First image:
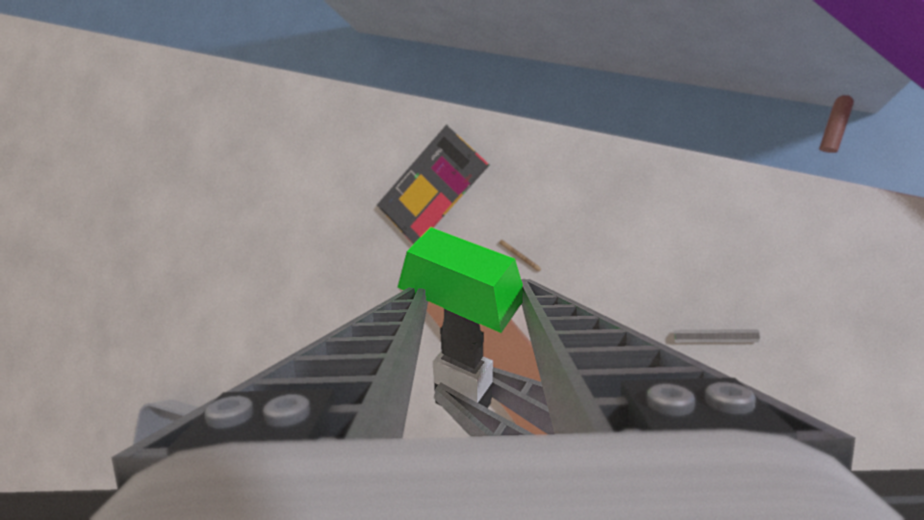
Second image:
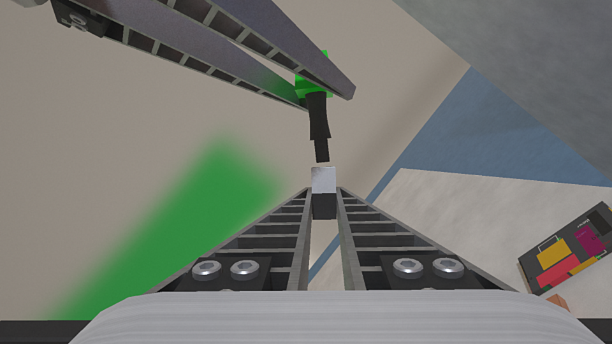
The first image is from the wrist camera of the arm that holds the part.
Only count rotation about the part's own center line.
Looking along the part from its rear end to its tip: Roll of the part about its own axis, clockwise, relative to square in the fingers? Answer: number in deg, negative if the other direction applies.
31
